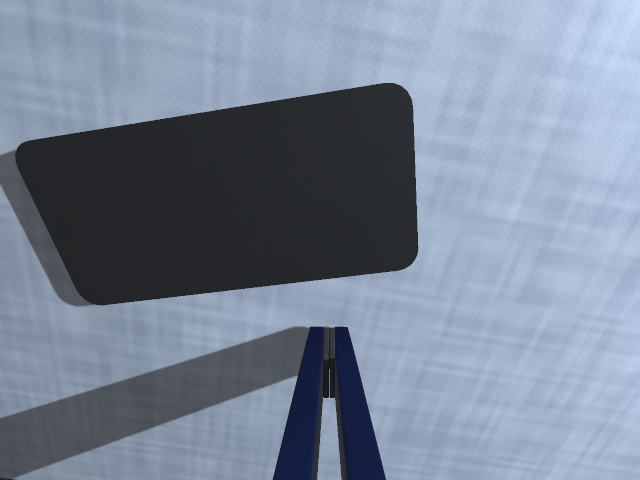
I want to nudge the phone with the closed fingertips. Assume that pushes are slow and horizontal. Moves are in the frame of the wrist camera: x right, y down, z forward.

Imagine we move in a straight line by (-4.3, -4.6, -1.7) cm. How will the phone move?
It slides, and turns clockwise by about 10° (seen from above).

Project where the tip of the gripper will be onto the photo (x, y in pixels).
(221, 244)

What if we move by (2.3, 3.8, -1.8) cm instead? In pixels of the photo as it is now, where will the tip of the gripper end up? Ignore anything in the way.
(388, 458)
